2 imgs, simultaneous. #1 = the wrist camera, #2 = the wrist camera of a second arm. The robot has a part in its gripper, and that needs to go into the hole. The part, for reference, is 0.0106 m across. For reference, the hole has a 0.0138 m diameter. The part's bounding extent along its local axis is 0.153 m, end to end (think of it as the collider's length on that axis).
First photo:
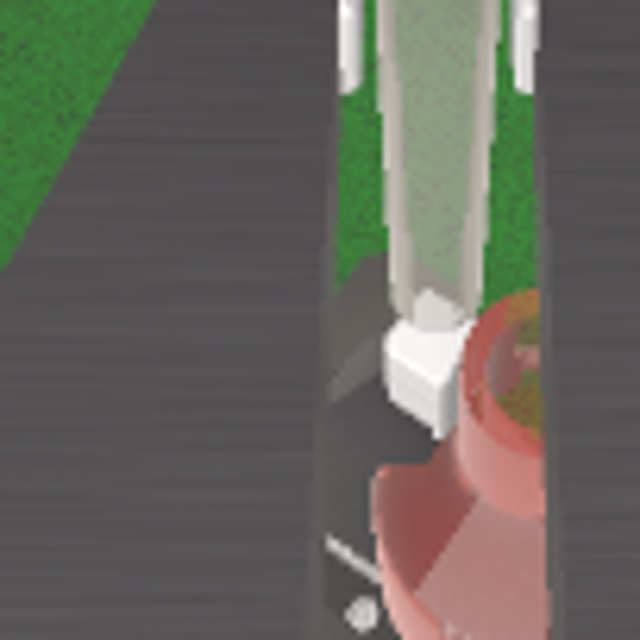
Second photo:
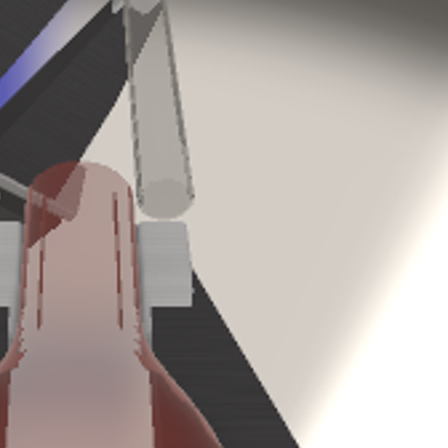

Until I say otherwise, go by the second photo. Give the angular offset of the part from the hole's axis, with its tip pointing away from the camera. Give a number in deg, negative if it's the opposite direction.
0.0

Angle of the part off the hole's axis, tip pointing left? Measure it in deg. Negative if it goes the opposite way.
0.0
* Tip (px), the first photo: (436, 289)
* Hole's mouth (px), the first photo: (546, 371)
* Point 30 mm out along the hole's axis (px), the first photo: (559, 290)
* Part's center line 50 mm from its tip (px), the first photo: (436, 127)
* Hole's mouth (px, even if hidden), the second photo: (80, 203)
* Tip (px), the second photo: (165, 198)
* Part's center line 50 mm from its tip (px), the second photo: (150, 55)
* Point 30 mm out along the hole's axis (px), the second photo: (80, 110)
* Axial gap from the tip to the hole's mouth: 1 mm
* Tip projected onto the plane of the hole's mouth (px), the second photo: (165, 201)
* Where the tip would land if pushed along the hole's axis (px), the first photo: (436, 291)

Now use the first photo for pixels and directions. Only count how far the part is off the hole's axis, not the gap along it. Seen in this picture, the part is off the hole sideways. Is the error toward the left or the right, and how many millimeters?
Toward the left, 14 mm
